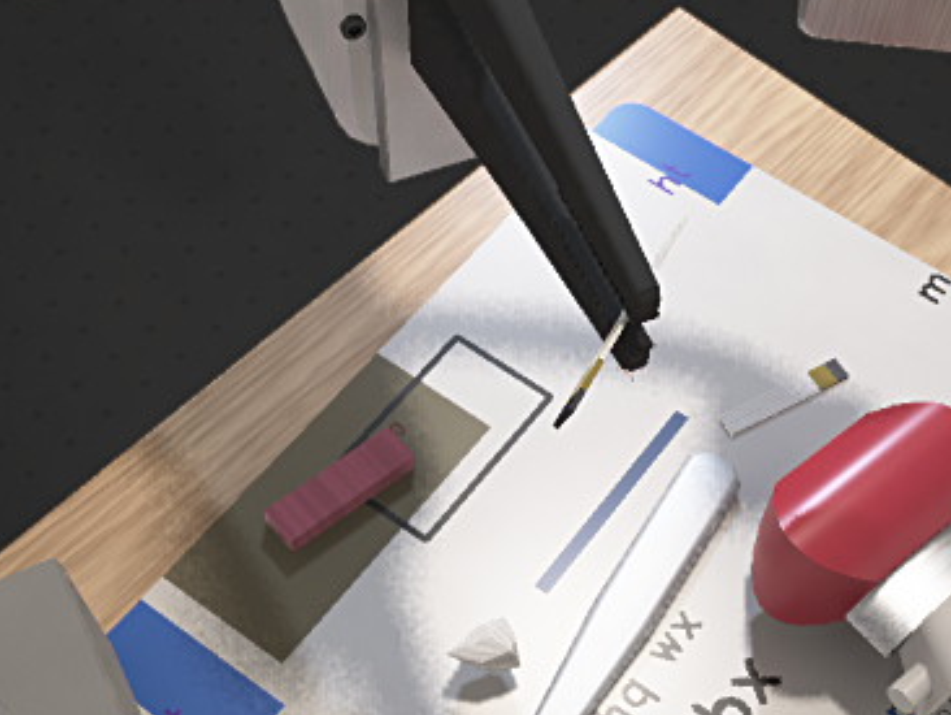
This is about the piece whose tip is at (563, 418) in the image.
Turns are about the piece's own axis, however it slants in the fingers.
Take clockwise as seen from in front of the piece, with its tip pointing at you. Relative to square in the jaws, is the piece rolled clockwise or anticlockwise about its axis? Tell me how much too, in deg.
19° clockwise

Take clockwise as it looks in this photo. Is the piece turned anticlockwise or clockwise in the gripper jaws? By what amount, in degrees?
19° clockwise

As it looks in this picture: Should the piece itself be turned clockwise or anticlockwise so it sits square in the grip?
Anticlockwise

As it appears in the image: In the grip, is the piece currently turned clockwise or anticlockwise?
Clockwise
